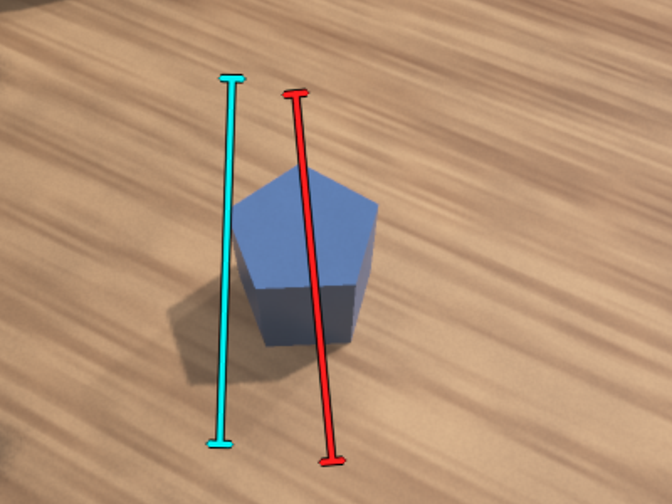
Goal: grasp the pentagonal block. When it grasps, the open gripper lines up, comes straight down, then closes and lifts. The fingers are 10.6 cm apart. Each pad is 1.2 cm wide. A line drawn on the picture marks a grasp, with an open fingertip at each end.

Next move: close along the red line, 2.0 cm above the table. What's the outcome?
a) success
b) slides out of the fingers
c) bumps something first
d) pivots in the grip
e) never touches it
a
